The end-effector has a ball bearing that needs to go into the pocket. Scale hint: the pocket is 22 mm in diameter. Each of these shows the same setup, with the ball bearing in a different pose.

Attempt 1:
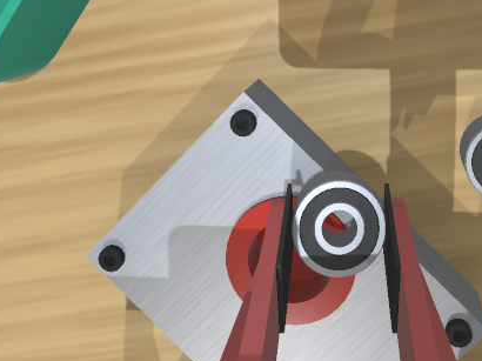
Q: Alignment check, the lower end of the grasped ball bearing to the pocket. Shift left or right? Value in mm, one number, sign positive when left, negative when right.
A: 8.3
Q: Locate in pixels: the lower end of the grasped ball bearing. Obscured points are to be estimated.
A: [336, 215]
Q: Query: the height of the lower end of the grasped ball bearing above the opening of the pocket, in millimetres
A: 3.3

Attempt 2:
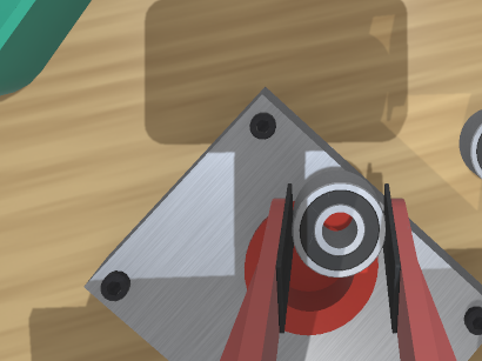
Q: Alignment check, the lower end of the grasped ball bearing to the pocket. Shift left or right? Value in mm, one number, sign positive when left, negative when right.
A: 8.0
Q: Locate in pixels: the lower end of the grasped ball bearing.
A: [336, 214]
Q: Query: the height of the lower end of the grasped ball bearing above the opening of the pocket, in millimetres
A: 4.5

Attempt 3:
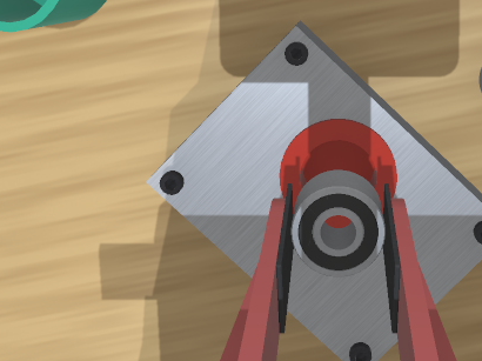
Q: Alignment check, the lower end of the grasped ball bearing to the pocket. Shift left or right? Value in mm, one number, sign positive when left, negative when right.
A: 0.0
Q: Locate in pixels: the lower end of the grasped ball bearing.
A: [338, 212]
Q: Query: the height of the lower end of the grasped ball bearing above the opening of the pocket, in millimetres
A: 20.9

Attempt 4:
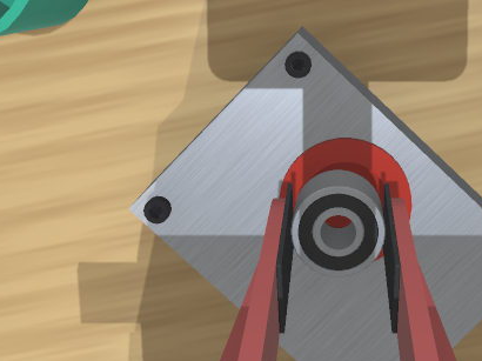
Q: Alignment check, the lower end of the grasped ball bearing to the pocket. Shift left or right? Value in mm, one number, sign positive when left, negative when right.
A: -1.8
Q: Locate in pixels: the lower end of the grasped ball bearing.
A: [338, 212]
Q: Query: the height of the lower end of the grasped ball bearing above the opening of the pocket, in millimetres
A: 4.4

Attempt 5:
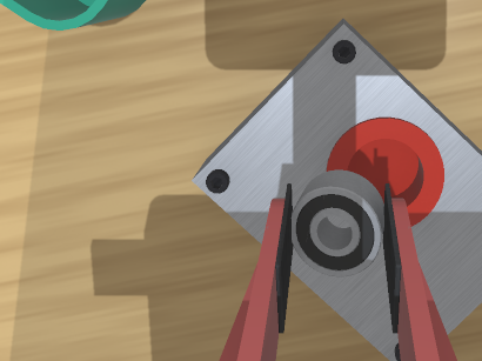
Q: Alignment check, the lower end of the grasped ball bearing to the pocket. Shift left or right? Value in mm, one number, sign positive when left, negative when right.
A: -12.4
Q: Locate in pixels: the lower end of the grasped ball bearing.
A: [342, 212]
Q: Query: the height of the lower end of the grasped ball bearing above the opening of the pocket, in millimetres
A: 20.2

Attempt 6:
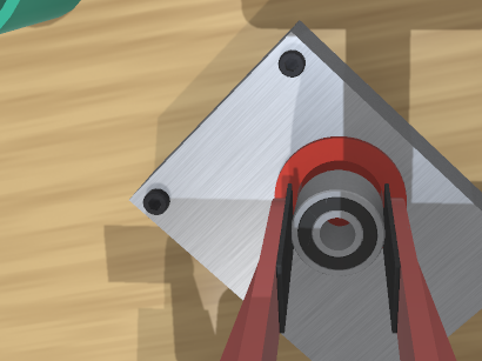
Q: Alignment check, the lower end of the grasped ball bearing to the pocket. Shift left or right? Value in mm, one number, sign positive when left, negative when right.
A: 0.0
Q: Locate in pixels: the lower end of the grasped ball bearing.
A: [339, 210]
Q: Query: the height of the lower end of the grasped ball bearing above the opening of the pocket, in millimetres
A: 4.7

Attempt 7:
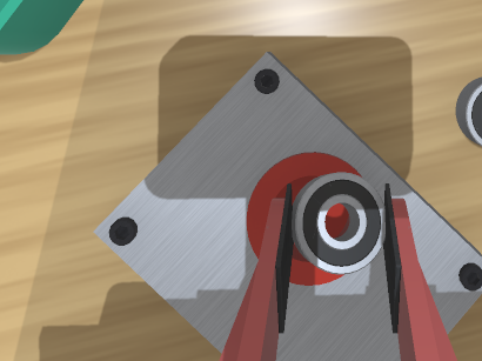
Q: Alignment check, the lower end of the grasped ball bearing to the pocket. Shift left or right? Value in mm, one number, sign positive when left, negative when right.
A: 5.4
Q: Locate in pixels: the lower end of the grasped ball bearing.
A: [333, 219]
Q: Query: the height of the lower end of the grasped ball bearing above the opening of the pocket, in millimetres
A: 9.9
